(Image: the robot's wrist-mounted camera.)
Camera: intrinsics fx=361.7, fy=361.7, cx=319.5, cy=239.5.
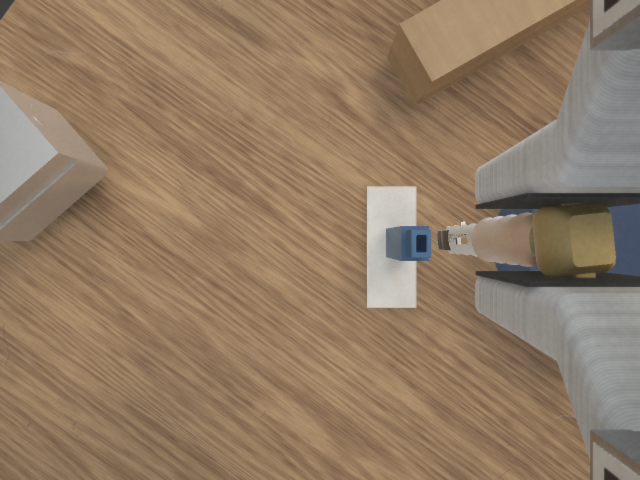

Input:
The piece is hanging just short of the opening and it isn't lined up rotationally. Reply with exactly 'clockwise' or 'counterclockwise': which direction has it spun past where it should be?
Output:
counterclockwise

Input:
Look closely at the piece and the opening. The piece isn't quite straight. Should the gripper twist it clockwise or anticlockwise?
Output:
clockwise

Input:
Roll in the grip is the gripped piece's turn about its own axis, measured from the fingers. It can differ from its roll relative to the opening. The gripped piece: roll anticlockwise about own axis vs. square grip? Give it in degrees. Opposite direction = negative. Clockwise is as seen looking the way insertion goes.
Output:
6

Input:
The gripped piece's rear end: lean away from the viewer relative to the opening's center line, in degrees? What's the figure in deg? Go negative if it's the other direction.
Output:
0

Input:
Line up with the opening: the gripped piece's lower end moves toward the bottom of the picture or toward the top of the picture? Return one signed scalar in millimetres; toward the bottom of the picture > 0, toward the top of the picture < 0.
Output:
1.6
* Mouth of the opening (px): (421, 243)
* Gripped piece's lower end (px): (440, 239)
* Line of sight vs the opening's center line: 16°
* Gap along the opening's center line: 23.6 mm
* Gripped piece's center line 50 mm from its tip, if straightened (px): (518, 239)
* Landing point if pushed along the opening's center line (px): (421, 239)
